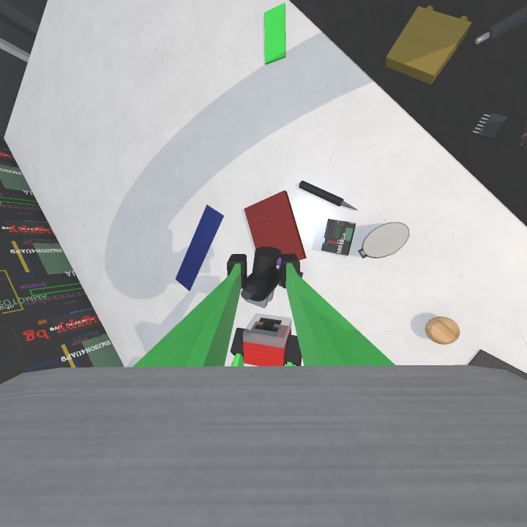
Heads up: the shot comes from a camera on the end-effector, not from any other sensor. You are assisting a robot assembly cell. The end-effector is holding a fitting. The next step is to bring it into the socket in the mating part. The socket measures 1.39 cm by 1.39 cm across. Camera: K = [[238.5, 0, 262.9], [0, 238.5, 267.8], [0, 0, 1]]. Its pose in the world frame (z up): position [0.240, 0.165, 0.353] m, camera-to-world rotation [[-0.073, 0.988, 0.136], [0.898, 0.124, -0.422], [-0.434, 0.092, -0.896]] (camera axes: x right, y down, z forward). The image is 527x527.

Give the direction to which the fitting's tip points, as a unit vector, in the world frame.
[0.96, -0.20, -0.18]

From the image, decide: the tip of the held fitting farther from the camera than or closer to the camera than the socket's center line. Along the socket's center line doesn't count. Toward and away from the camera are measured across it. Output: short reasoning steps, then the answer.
Tip at [259, 300], socket at [268, 324]
Gap along the axis ≈ 19.6 mm
Pushed straight in, it lands at [259, 328]
Its miss has a component of 3.6 px closer to the camera
Scale that way ≈ 0.79 px/mm
Offset = 3.6 / 0.79 = 4.6 mm
=> Closer

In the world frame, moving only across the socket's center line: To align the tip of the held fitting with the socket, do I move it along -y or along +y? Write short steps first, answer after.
Move right ≈ 6.2 mm, along [-0.08, 0.90, -0.43]
Move farther from the camera ≈ 4.6 mm, along [-0.16, -0.44, -0.88]
y: 6.2 × 0.9 + 4.6 × -0.44 = 3.6 mm
=> +y

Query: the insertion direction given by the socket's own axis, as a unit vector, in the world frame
[0.98, 0.00, -0.18]

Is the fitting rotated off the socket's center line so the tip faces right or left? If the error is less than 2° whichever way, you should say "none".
Left

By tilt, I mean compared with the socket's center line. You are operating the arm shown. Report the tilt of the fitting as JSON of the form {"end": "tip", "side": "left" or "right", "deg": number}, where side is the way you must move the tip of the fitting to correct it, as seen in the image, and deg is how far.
{"end": "tip", "side": "right", "deg": 10}

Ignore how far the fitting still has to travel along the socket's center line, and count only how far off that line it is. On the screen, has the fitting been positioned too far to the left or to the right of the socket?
It has been positioned too far to the left.

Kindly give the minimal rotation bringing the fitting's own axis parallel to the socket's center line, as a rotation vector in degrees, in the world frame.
[2, 0, 11]

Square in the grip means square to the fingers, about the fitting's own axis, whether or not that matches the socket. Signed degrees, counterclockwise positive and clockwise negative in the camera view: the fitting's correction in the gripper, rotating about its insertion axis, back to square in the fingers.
23°

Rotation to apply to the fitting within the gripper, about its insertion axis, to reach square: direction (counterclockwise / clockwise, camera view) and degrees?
counterclockwise, 23°

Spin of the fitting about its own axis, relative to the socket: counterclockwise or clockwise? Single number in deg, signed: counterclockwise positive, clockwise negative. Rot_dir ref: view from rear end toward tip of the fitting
-5
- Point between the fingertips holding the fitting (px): [263, 266]
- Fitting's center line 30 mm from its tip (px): [267, 256]
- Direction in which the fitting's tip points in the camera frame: [-0.17, 0.91, 0.38]
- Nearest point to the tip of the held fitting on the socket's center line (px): [268, 297]
